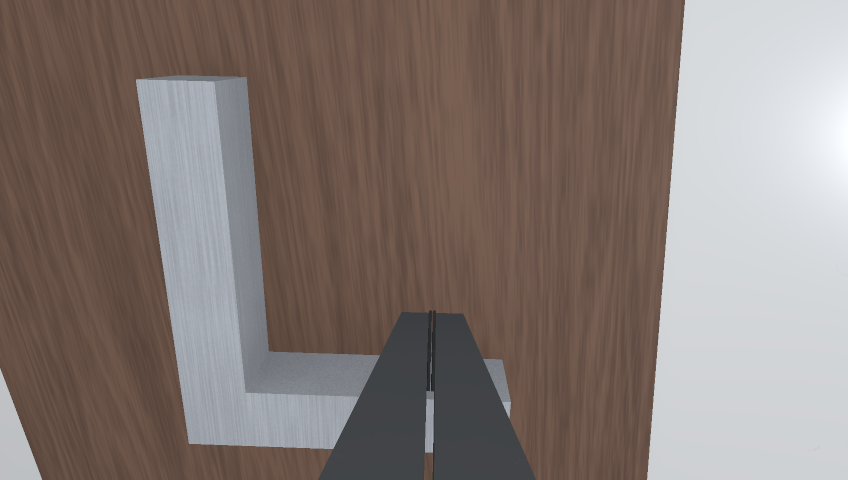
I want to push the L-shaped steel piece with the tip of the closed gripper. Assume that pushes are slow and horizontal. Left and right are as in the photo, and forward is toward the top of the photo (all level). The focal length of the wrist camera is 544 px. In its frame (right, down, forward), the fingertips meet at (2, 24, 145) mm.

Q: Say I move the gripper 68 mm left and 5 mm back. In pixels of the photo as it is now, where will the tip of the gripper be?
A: (182, 341)

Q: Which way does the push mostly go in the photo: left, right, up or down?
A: left

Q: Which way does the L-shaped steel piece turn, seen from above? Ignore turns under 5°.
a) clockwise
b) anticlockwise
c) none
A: c

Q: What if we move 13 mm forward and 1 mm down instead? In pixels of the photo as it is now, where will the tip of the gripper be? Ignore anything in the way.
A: (432, 285)

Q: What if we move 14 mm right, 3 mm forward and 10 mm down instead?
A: (483, 303)
